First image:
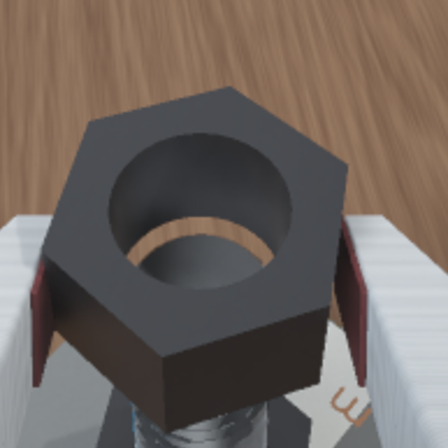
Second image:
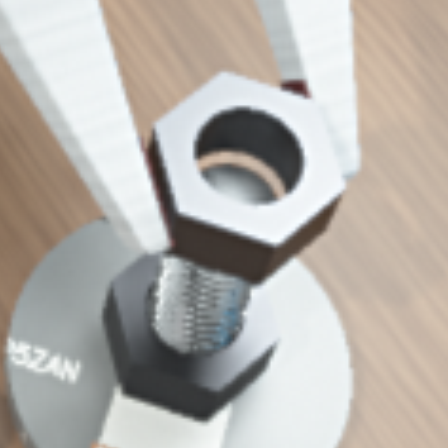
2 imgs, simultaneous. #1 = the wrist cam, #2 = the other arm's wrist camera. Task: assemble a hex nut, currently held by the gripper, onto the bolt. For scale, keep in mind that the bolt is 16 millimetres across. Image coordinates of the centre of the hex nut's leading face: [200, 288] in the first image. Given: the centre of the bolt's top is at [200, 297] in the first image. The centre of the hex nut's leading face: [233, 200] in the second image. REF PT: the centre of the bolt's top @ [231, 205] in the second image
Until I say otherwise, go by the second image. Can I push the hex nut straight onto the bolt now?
Yes. It's lined up and straight, so push it straight on.
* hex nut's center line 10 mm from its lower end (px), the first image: [200, 229]
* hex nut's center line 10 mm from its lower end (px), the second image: [245, 167]
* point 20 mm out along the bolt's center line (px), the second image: [255, 139]
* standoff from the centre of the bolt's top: 1.6 mm
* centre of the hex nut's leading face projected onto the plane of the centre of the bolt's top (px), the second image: [231, 205]
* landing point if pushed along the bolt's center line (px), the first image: [200, 297]
